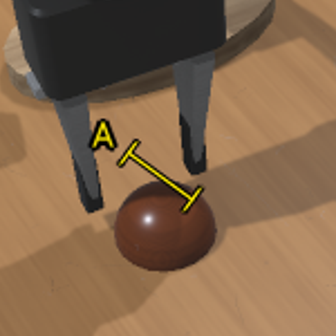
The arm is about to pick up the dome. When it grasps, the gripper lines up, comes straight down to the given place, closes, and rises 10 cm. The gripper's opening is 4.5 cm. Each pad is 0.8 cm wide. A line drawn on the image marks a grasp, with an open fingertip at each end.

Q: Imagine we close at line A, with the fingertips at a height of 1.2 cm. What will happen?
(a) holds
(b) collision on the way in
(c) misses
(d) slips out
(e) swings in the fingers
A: b
